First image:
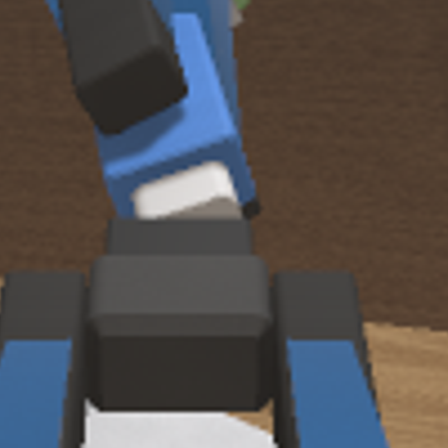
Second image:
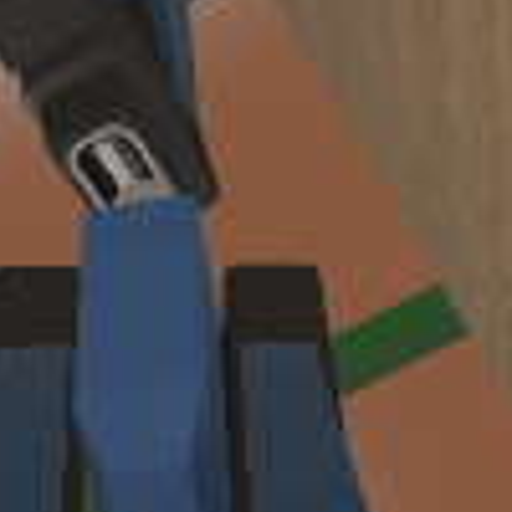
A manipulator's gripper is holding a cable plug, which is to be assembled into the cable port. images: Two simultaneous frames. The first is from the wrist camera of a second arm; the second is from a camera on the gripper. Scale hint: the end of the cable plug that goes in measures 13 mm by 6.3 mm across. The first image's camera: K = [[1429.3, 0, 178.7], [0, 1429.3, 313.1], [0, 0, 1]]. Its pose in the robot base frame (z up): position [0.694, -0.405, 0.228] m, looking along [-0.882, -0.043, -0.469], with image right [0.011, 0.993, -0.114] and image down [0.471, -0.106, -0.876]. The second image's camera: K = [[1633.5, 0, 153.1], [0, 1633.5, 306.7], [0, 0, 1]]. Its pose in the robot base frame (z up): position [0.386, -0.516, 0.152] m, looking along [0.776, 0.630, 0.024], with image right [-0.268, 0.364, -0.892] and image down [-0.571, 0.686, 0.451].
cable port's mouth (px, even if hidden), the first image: (179, 253)
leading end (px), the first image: (191, 226)
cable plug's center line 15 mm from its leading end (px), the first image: (173, 159)
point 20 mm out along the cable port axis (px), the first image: (179, 171)
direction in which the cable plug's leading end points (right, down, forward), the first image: [0.15, 0.65, -0.75]
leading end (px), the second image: (153, 230)
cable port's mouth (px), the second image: (123, 181)
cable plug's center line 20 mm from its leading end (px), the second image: (154, 340)
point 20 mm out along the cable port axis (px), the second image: (152, 295)
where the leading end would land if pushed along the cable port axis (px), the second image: (141, 184)
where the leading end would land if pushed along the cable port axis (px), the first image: (191, 263)
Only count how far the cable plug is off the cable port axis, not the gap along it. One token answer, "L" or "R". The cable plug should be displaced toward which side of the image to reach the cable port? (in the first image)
L
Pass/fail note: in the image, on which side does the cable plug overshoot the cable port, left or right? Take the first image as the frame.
Right
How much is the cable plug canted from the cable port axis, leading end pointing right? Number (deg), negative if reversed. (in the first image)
9
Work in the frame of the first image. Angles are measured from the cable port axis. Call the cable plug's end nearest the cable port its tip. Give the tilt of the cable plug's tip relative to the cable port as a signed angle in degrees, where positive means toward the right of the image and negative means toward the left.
+9°
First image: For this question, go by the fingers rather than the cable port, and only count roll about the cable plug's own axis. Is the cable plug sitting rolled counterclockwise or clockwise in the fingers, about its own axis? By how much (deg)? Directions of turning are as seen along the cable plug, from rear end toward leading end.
counterclockwise, 10°
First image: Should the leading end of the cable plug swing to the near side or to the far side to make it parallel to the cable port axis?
near side
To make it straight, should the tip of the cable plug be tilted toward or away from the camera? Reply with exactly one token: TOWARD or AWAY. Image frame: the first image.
TOWARD
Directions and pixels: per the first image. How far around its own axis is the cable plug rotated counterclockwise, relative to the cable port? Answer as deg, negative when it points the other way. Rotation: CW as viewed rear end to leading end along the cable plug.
-18
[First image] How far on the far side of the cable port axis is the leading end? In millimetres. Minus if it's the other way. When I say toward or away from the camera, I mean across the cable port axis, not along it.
1.4
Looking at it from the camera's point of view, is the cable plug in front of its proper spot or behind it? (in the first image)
behind
